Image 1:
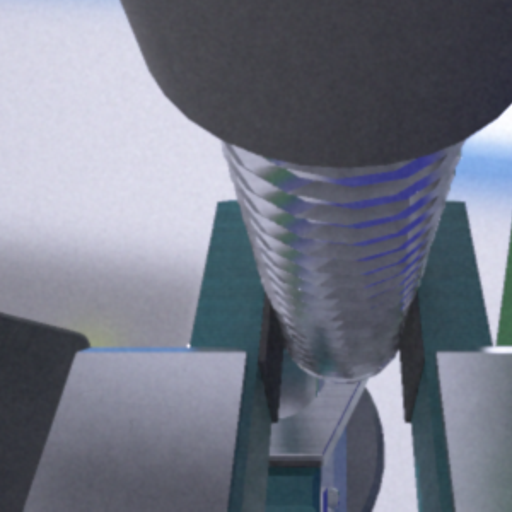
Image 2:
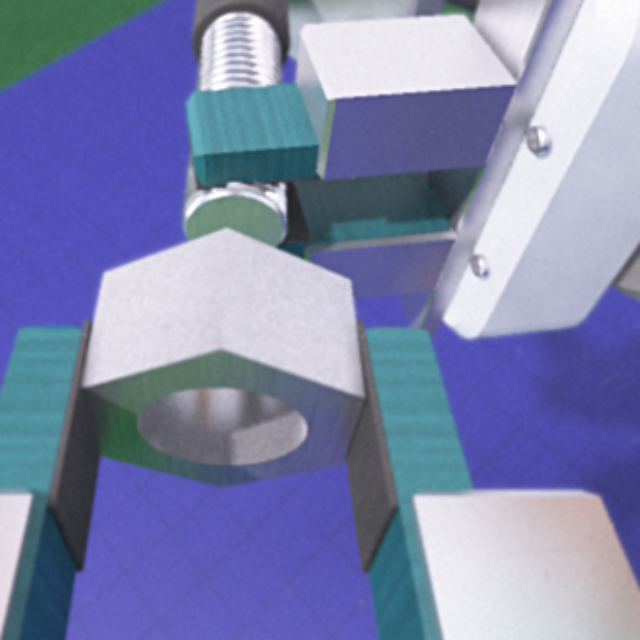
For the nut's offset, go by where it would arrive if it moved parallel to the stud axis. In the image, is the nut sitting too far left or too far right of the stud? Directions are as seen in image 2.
Left
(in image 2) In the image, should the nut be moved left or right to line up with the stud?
Right
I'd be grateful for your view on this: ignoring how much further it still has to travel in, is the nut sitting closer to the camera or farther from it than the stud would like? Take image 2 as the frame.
closer
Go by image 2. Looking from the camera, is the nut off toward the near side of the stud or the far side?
Near side
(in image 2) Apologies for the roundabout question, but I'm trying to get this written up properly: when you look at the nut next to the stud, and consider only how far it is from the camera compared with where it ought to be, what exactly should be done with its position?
Move it farther from the camera
